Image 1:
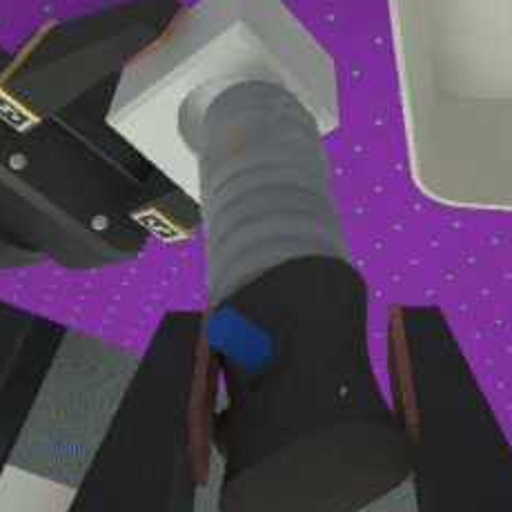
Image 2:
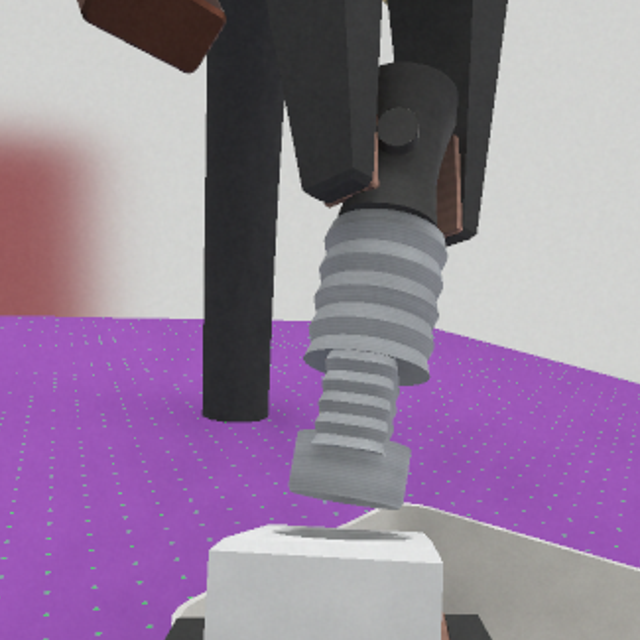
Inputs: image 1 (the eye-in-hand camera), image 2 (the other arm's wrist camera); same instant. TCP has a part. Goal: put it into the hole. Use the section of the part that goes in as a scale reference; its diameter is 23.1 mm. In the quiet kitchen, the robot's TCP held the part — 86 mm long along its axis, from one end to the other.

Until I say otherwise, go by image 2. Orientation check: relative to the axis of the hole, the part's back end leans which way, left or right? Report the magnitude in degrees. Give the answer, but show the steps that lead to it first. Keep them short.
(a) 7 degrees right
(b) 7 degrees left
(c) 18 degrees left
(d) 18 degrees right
Tip at (344, 500)
50 mm back along its center line: (383, 264)
If it were straight, that would be at (355, 254)
The difference has a component of 28.7 px right
At about 4.84 px/mm, that's 28.7 / 4.84 = 5.9 mm
Its back end leans asin(5.9 / 50) = 7° that way, so its tip points left
=> a
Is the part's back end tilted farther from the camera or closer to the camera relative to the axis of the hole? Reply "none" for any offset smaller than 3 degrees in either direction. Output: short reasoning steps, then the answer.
If it were straight, the part would be seen about 89° from end-on
It's seen about 94° from end-on
Its back end leans 94 - 89 = 5° farther from the camera, so its tip points closer to the camera
=> Farther
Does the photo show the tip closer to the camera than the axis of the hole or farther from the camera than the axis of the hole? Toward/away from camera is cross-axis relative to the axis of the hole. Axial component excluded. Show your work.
Image 2: tip at (344, 500), hole at (342, 534)
Image 1: tip at (253, 120), hole at (231, 123)
Let g be the gap along the axis, d the offset away from image 2's camera, and s the offset to the right in image 2
s ≈ 0.2 mm
In image 2 it looks 6.6 mm out along the axis: 1.0 g + 0.07 d = 6.6
In image 1 it looks -1.2 mm out along the axis: 0.57 g - 0.64 d + 0.51 s = -1.2
Solving: g = 6.1 mm, d = 7.4 mm
=> Farther
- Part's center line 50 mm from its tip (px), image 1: (282, 285)
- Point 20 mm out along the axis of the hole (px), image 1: (225, 176)
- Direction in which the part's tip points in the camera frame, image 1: [-0.15, -0.54, 0.83]
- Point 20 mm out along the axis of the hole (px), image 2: (346, 427)
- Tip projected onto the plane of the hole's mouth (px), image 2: (343, 531)
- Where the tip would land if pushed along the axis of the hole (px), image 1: (254, 106)
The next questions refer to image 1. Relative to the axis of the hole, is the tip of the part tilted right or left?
Left
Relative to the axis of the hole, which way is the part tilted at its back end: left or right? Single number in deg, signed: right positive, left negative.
+8
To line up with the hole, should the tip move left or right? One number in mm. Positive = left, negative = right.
+4.9
